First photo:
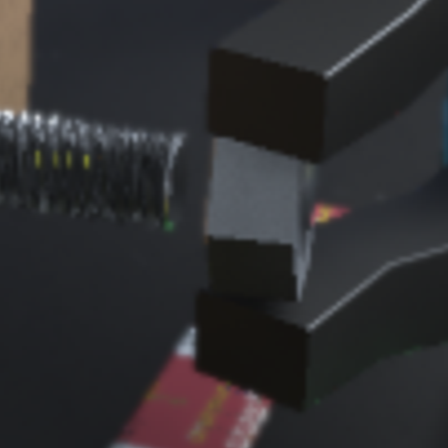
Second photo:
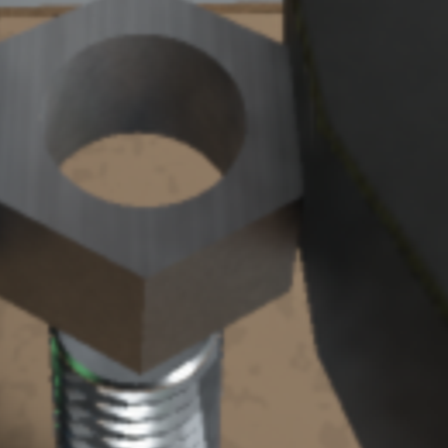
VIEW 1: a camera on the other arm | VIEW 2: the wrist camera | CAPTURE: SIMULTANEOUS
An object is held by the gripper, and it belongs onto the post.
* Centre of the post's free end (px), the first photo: [179, 183]
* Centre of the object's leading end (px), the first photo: [220, 196]
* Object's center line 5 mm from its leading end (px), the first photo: [270, 200]
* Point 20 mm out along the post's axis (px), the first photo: [378, 210]
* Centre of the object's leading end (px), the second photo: [138, 216]
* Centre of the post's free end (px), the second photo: [135, 304]
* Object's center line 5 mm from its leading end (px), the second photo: [141, 158]
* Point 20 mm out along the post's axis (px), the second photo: [131, 58]
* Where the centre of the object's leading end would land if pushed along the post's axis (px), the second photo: [139, 267]
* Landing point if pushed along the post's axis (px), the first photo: [174, 189]
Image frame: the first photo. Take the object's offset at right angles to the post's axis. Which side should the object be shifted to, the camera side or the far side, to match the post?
The far side, 2.2 mm.
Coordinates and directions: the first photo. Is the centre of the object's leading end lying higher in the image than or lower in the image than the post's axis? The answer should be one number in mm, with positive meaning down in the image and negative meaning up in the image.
0.7
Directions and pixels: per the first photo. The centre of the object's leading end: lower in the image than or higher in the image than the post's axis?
Lower
